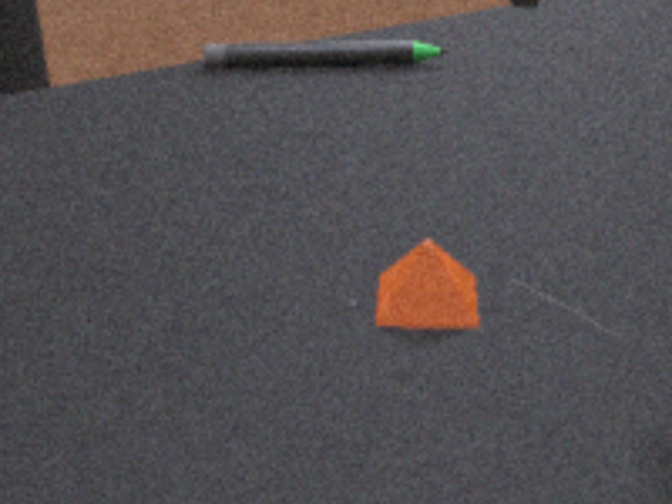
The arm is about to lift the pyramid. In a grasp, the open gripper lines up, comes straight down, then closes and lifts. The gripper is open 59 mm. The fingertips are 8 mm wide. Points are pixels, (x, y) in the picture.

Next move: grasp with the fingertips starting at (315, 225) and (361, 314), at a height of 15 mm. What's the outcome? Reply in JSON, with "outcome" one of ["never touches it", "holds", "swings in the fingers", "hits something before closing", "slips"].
{"outcome": "never touches it"}
